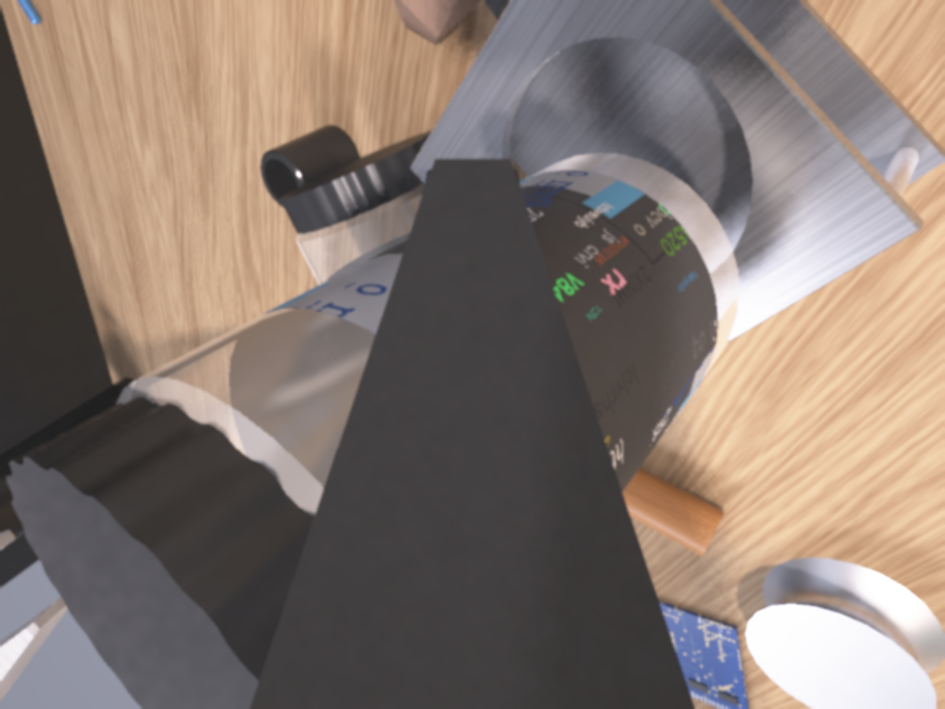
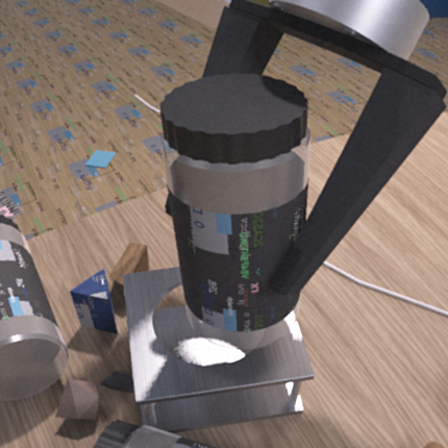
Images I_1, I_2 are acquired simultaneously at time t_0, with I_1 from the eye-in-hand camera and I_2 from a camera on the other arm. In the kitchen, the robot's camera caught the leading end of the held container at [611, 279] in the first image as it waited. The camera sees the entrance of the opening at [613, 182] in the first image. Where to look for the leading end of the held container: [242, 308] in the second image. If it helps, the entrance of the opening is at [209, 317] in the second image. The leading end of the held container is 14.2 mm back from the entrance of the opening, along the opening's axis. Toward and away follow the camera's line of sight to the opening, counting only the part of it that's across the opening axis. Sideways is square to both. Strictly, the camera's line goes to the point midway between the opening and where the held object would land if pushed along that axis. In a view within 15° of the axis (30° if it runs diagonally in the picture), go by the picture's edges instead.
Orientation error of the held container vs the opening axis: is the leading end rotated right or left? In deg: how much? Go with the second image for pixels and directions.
Right, 4°
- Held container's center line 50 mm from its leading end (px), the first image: [490, 384]
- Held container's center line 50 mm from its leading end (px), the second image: [240, 232]
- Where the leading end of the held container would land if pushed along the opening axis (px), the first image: [637, 252]
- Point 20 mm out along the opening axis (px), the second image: [209, 293]
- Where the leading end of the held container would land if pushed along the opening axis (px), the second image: [241, 324]

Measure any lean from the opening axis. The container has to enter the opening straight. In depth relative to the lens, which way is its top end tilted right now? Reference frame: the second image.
Away from the lens

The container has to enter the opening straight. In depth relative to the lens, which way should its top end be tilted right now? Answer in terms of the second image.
Toward the lens
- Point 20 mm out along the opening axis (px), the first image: [572, 216]

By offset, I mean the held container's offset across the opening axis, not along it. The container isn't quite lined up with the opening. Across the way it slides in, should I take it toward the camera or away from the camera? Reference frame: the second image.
away

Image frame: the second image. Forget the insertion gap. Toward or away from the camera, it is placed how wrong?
Too much toward the camera

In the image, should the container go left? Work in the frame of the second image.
Yes

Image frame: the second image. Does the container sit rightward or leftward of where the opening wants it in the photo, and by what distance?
Rightward, 17.5 mm
